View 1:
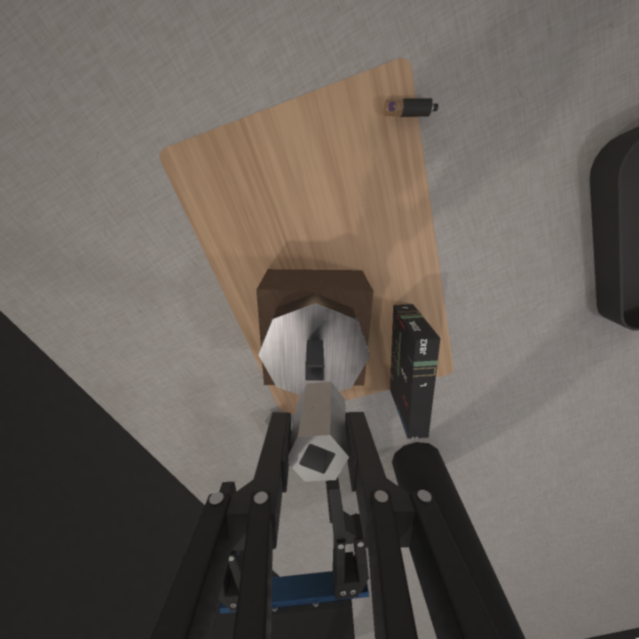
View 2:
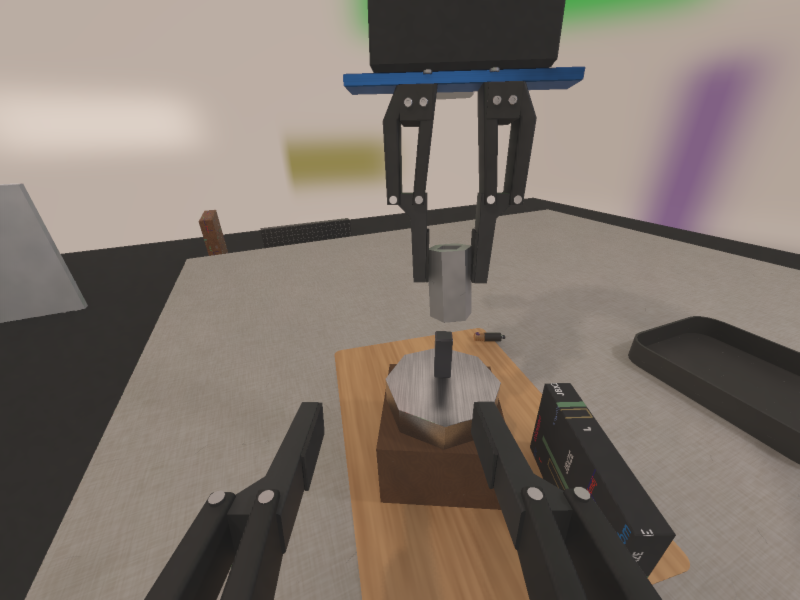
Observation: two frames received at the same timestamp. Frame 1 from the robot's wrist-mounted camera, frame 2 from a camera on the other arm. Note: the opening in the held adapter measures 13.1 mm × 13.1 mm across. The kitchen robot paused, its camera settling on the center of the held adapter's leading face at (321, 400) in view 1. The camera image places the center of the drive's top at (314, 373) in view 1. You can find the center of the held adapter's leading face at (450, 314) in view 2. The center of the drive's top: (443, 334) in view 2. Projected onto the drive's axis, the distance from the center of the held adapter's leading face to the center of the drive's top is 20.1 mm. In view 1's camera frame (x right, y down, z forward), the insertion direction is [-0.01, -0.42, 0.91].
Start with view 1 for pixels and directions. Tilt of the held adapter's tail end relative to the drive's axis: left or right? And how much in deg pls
3 deg left

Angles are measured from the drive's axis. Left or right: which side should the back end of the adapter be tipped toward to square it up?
Right

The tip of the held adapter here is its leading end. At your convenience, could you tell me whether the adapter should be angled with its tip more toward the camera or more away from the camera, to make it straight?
Toward

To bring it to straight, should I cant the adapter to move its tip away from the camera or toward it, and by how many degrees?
Tip toward the camera, 8°

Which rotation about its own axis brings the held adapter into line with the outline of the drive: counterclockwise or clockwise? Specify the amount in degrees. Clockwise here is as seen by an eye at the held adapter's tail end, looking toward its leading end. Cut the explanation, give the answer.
23 deg counterclockwise

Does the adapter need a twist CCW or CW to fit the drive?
It needs a 23° twist CCW.

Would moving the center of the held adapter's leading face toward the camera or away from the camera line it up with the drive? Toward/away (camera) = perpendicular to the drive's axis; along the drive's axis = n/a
toward

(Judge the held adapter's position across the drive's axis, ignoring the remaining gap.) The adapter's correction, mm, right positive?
-4 mm
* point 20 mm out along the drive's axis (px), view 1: (314, 393)
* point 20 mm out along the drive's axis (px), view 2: (444, 311)
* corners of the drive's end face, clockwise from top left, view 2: (436, 330), (450, 331), (451, 339), (436, 338)
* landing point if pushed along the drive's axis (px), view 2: (449, 339)
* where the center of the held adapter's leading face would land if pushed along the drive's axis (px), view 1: (320, 380)
